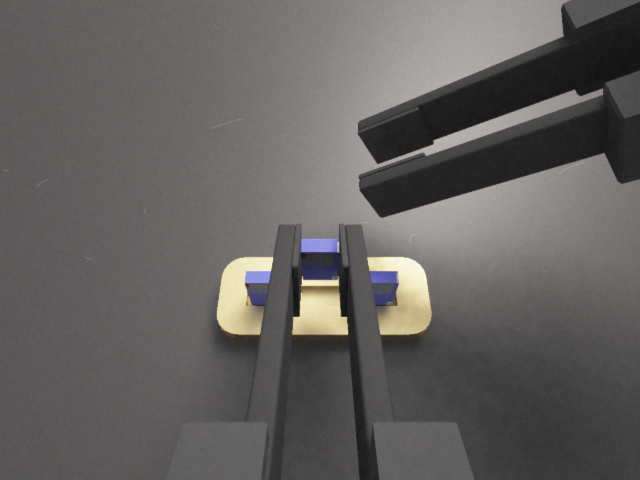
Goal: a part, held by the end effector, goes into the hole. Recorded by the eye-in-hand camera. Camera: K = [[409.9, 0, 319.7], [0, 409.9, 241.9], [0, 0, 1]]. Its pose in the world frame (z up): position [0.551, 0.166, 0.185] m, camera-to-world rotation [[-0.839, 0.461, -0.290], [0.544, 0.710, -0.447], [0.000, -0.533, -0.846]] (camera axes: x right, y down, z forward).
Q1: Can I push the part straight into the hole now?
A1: Yes. It's lined up and straight, so guide it straight in.
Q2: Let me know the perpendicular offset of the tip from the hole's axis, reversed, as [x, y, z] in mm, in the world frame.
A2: [-0.2, 0.8, 0.0]
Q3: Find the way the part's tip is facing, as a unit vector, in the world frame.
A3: [0.00, 0.00, -1.00]
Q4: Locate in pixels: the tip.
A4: x=320, y=274
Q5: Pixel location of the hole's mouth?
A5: x=321, y=295
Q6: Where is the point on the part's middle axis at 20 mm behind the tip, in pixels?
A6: x=320, y=250
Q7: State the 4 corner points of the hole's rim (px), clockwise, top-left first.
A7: x=301, y=285, x=341, y=285, x=342, y=306, x=301, y=306
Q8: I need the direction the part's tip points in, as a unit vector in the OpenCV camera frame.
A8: [0.00, 0.53, 0.85]
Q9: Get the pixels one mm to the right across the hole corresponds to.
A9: 2.1
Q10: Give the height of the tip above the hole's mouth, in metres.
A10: 0.021 m
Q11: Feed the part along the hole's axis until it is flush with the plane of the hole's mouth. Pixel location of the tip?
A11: x=320, y=294
